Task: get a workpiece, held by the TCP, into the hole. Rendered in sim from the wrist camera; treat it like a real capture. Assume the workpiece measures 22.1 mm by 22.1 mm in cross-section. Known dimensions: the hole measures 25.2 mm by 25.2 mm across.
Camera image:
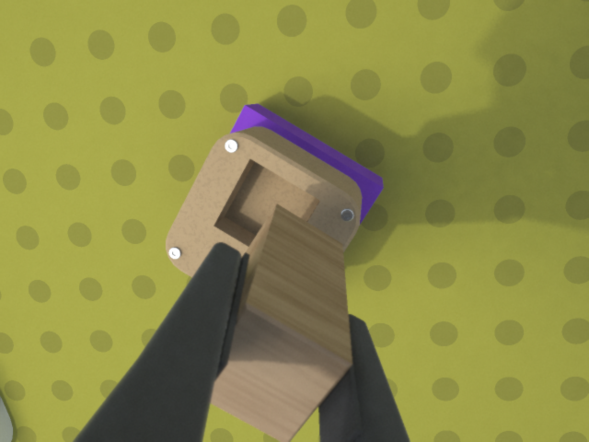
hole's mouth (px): (265, 213)
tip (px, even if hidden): (289, 253)
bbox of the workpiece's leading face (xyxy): [241, 205, 339, 297]
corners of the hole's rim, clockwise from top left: (250, 158), (320, 200), (280, 266), (213, 225)
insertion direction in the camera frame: [0.15, -0.24, 0.96]
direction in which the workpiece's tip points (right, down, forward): [0.06, -0.33, 0.94]
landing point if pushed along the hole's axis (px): (296, 240)

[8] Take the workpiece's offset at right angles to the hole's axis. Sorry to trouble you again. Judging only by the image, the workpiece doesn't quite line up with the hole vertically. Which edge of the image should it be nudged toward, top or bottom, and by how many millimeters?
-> Top, 8 mm

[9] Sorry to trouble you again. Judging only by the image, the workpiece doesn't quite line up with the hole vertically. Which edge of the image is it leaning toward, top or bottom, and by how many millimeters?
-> Bottom, 8 mm

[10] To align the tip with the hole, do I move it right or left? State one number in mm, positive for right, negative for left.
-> -10

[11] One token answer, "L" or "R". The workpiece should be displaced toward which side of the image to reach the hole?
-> L

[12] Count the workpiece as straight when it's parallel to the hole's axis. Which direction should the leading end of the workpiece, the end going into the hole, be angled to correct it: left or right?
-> right

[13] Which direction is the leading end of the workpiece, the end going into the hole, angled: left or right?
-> left

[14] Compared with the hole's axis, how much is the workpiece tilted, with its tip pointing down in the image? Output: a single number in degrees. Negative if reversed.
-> -5

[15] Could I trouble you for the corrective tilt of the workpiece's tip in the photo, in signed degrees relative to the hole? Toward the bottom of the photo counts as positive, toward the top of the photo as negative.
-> +5°

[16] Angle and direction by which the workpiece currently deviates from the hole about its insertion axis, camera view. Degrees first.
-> 3° clockwise

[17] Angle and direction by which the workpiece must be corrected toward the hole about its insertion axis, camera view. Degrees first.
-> 3° counterclockwise
